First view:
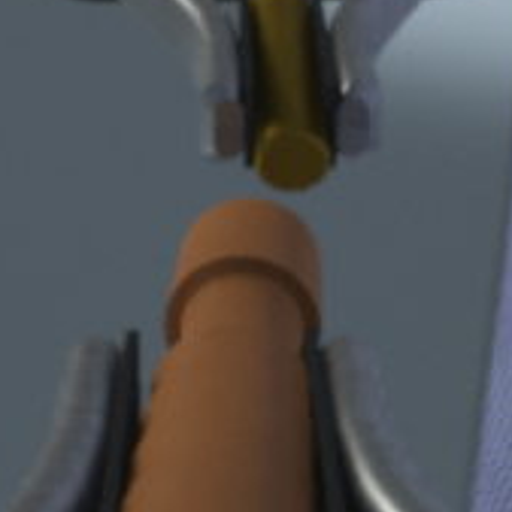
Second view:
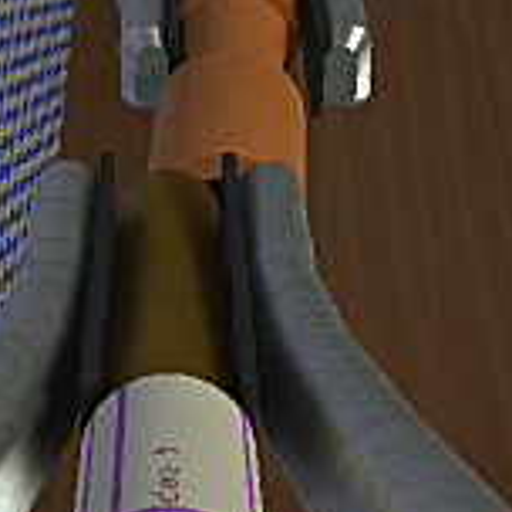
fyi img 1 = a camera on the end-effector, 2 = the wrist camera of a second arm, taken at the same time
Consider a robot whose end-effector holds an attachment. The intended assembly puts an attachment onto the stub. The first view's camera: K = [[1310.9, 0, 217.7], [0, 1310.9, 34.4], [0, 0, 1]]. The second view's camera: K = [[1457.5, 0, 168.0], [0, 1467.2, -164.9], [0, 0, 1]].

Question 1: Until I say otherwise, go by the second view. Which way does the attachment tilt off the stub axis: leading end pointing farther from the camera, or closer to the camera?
farther

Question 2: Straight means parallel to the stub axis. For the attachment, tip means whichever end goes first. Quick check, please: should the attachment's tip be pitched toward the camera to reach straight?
Yes

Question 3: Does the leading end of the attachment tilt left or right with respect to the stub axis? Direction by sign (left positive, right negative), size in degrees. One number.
5

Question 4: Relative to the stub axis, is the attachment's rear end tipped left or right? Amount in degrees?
right, 5°

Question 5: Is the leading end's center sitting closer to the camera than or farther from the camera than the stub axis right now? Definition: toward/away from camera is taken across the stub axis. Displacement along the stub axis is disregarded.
farther

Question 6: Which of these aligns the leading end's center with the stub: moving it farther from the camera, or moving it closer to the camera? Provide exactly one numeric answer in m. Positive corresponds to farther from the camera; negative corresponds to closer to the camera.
-0.0061
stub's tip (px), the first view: (292, 164)
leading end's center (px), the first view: (250, 262)
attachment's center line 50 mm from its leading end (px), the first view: (223, 477)
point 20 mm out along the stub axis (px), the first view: (301, 260)
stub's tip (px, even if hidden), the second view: (168, 215)
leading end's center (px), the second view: (223, 218)
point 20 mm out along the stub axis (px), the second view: (168, 145)
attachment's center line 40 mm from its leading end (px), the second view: (236, 22)
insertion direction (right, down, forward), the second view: [0.00, 0.14, -0.99]
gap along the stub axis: 0.0133 m
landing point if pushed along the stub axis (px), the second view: (228, 270)
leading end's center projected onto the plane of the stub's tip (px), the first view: (248, 199)

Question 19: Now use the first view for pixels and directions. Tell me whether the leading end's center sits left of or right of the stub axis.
left

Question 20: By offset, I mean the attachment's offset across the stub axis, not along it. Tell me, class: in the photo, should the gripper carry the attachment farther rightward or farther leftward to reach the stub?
It should carry it farther rightward.

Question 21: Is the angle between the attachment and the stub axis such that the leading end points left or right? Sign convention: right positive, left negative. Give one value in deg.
3

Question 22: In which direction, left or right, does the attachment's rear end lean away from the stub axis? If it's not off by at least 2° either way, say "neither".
left
